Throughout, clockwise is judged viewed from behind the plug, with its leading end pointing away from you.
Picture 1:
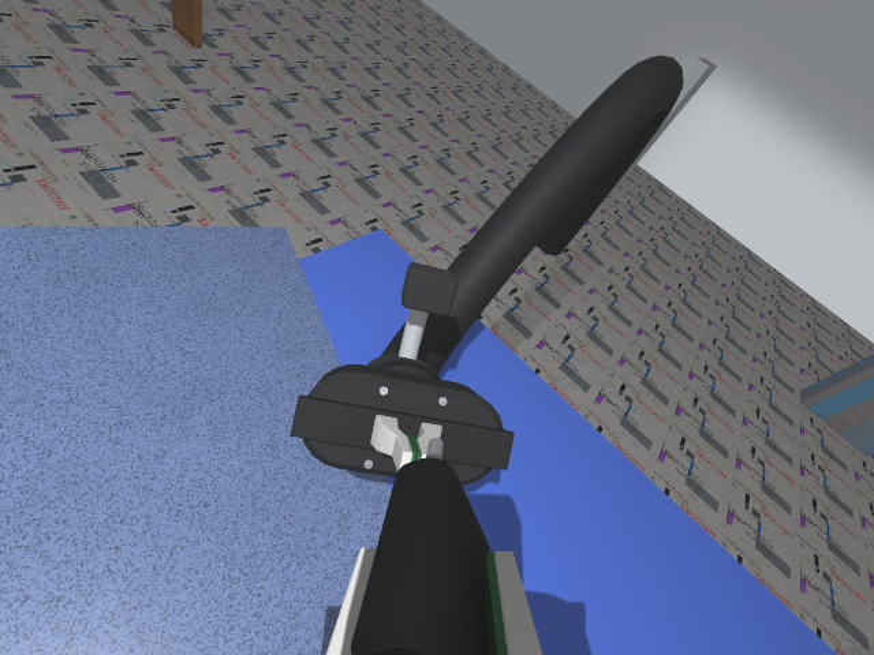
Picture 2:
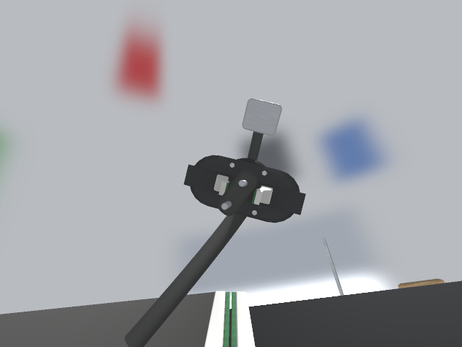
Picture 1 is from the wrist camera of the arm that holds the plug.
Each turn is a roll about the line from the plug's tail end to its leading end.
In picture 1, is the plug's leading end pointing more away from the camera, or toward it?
Away

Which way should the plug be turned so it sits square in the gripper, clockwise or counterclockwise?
Clockwise

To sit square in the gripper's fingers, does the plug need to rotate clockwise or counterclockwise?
Clockwise
